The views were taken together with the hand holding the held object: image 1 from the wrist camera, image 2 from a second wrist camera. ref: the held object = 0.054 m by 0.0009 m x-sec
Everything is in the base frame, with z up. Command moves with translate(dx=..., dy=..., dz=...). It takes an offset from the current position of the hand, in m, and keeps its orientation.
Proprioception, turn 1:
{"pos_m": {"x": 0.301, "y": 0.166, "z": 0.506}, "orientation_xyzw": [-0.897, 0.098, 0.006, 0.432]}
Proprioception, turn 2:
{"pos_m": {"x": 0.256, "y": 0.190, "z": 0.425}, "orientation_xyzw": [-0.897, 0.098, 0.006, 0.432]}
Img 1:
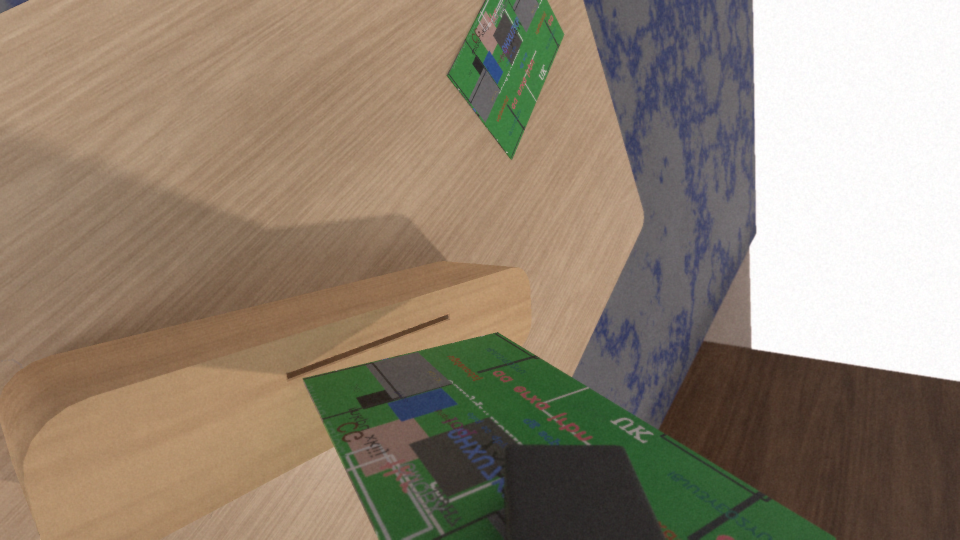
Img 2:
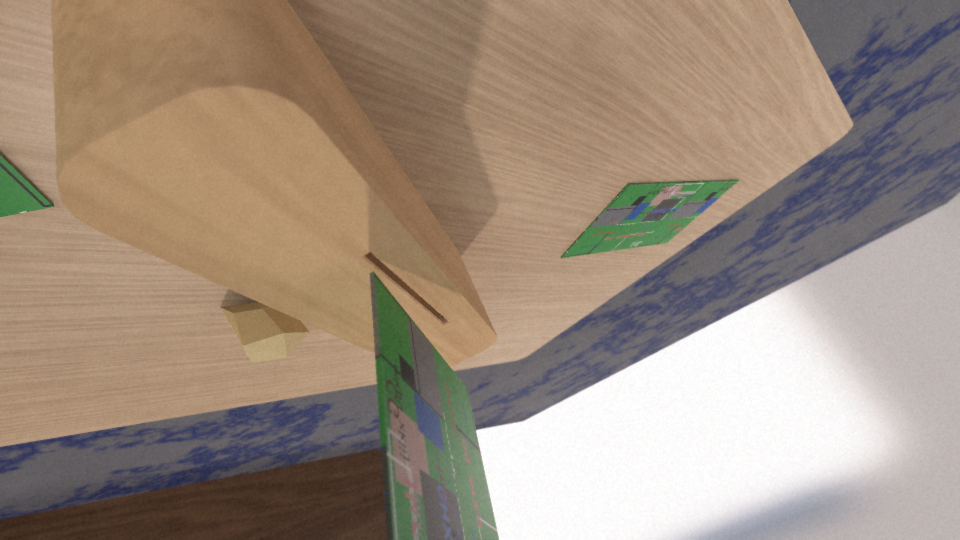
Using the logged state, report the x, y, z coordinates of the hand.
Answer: {"x": 0.256, "y": 0.190, "z": 0.425}
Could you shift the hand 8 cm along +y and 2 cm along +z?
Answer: translate(dx=0.000, dy=0.080, dz=0.020)
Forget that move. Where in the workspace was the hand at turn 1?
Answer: {"x": 0.301, "y": 0.166, "z": 0.506}
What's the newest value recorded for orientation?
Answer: [-0.897, 0.098, 0.006, 0.432]
